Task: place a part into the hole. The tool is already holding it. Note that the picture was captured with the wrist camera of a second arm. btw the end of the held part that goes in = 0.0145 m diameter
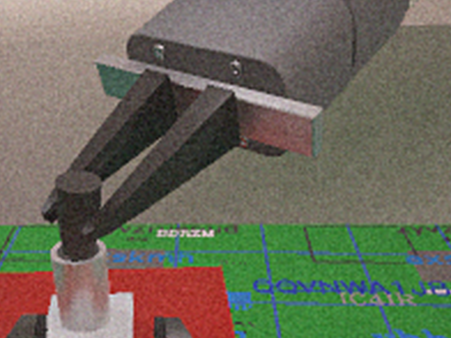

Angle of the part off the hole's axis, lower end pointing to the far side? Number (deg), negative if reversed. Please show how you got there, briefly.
Lower end at [78, 249]
20 mm back along its center line: [78, 198]
If it were straight, that would be at [72, 196]
The difference has a component of 1.9 px to the near side
At about 1.26 px/mm, that's 1.9 / 1.26 = 1.5 mm
Its top leans asin(1.5 / 20) = 4° that way, so its lower end points to the far side
Final answer: 4
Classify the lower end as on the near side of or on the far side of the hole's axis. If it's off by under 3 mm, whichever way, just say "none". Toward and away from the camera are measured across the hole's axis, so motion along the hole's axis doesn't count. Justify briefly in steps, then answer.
Lower end at [78, 249], hole at [78, 250]
Gap along the axis ≈ 0.8 mm
Pushed straight in, it lands at [78, 251]
Its miss has a component of 0.9 px to the near side
Scale that way ≈ 1.39 px/mm
Offset = 0.9 / 1.39 = 0.6 mm
Final answer: none
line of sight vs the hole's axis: 61°
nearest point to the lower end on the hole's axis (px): [77, 248]
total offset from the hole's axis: 0.7 mm
